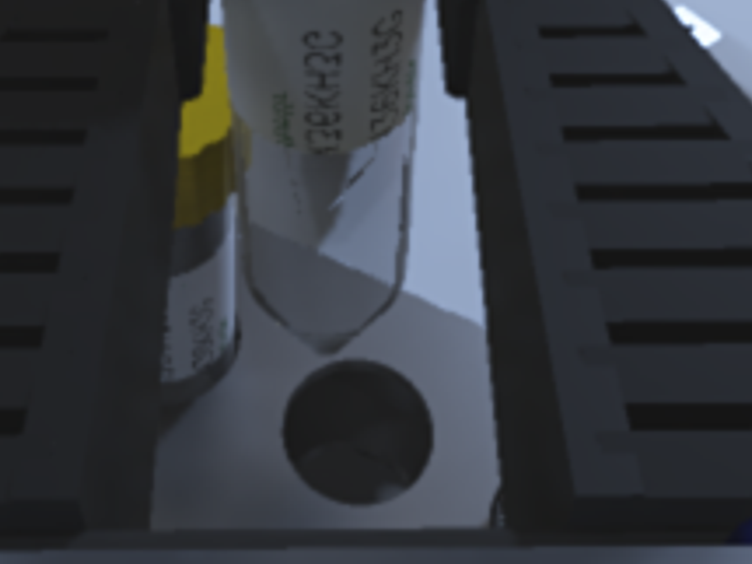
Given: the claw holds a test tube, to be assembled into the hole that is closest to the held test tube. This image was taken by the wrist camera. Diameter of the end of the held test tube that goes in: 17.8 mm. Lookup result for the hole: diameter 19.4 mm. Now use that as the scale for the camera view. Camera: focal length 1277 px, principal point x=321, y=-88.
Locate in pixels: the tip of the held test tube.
x=325, y=338
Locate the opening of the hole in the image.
x=358, y=429
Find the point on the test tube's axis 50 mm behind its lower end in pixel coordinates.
x=323, y=44
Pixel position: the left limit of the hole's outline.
x=282, y=420
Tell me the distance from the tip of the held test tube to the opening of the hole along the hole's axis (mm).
21.1 mm
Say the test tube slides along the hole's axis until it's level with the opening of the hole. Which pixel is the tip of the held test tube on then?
x=318, y=427
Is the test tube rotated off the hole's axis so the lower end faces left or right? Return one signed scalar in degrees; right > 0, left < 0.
3
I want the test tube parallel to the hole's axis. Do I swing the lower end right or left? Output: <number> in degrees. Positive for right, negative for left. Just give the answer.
-3
